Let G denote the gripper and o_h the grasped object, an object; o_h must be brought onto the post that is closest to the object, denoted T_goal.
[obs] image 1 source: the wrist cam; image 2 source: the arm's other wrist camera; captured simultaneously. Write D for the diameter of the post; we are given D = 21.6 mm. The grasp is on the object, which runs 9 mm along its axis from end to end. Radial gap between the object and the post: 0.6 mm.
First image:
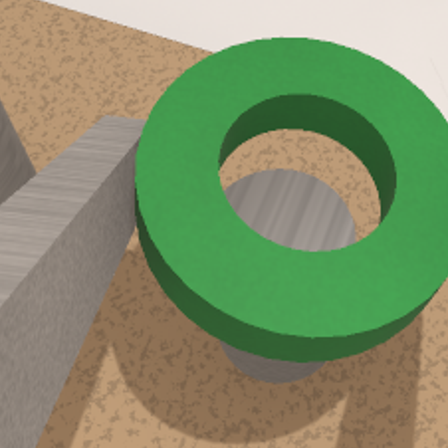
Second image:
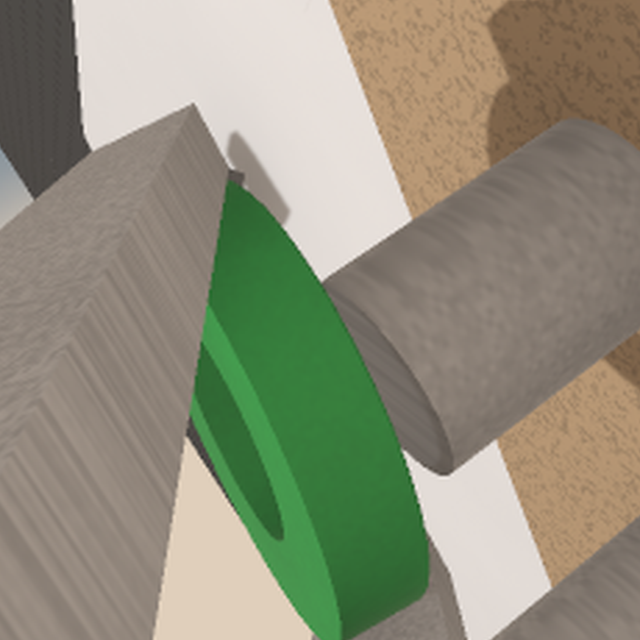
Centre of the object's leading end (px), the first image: (298, 200)
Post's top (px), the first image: (278, 237)
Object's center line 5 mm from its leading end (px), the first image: (304, 181)
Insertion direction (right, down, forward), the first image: [-0.03, 0.63, 0.78]
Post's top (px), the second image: (379, 379)
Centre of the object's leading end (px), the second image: (308, 386)
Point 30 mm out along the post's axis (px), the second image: (107, 574)
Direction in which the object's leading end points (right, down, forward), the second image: [0.88, -0.39, 0.29]
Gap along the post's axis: 6 mm
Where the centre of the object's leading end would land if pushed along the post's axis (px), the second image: (355, 353)
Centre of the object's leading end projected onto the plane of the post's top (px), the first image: (297, 219)
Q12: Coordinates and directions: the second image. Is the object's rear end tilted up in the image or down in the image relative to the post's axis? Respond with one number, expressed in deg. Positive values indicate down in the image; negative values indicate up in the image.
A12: -8
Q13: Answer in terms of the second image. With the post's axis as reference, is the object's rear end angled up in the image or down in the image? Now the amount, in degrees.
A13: Up, 8°
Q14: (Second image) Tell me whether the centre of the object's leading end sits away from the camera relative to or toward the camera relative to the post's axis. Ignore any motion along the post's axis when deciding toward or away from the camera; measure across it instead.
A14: Away
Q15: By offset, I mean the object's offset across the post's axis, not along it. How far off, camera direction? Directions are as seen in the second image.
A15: 2 mm too far from the camera.
